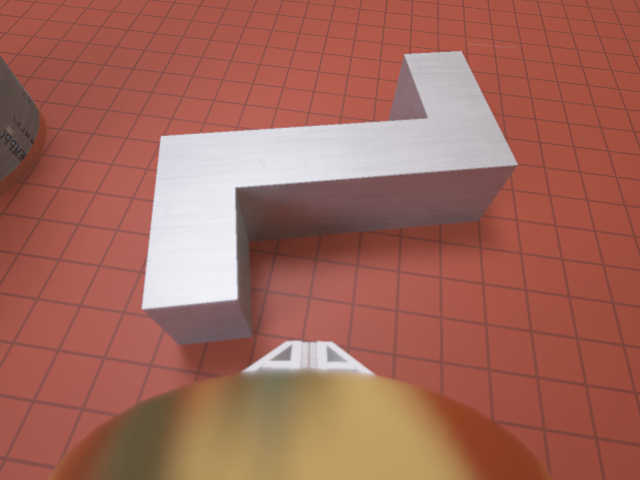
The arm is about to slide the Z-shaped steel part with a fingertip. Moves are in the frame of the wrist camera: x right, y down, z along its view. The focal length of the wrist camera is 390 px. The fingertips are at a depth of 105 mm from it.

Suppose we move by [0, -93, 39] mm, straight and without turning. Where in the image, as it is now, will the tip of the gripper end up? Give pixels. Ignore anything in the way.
[312, 67]

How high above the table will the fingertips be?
26 mm

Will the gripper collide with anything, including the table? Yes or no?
Yes

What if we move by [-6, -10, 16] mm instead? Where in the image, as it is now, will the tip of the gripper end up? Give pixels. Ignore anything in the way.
[291, 303]

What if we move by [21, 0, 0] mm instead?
[386, 349]
